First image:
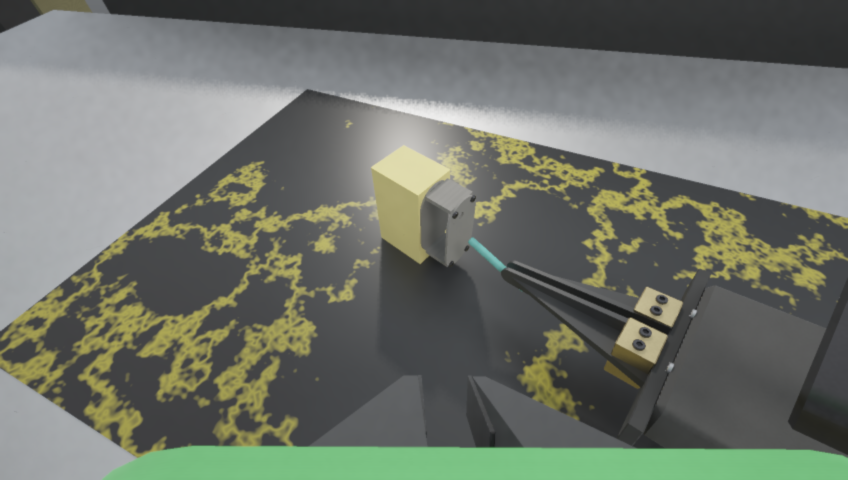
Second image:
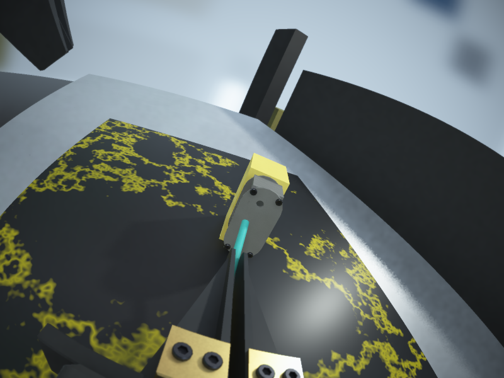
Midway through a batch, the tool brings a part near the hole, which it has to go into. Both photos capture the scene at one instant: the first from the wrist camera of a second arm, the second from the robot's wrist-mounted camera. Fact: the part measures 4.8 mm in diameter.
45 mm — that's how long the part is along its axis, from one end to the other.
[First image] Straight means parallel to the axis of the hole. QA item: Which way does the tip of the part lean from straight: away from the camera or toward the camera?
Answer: The tip leans 14° toward the camera.

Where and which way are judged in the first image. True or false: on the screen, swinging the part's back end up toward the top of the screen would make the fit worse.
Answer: False

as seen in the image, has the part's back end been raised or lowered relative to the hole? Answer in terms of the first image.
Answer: it's been lowered.

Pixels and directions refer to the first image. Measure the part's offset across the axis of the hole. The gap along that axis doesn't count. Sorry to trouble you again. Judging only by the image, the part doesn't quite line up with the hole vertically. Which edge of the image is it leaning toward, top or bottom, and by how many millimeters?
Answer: Bottom, 10 mm

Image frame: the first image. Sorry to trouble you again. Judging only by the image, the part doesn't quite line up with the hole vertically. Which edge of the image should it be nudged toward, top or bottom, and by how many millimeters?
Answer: Top, 10 mm

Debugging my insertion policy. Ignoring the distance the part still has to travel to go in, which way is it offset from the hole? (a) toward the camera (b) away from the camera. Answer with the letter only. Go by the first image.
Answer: b

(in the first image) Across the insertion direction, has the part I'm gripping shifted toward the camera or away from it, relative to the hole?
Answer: It has shifted away from the camera.

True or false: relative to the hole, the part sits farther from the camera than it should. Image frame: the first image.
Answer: True
